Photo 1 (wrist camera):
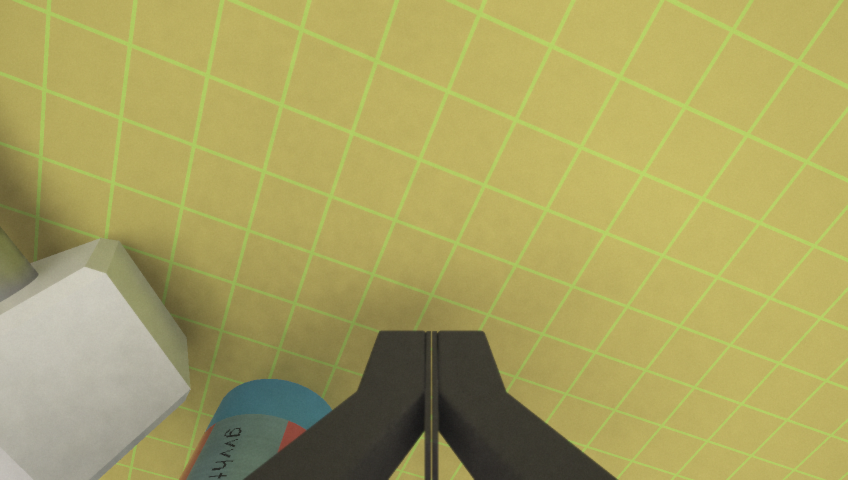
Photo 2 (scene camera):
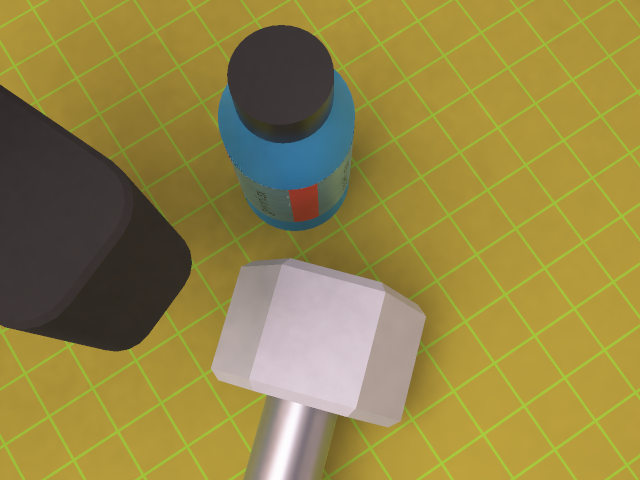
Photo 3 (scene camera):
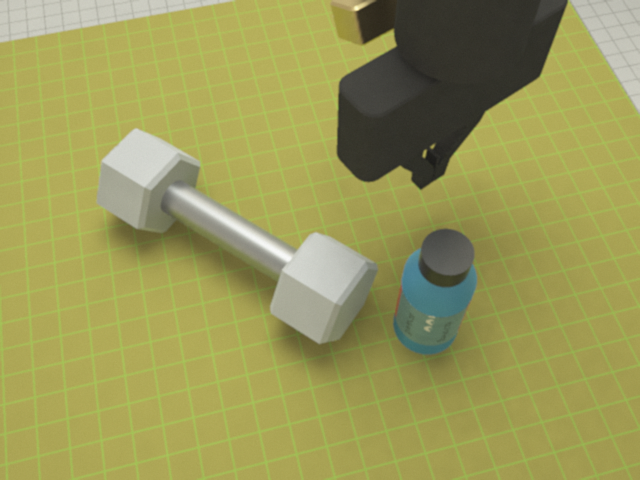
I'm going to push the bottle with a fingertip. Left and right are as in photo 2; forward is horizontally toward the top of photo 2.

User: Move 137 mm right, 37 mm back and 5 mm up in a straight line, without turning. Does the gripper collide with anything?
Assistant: Yes
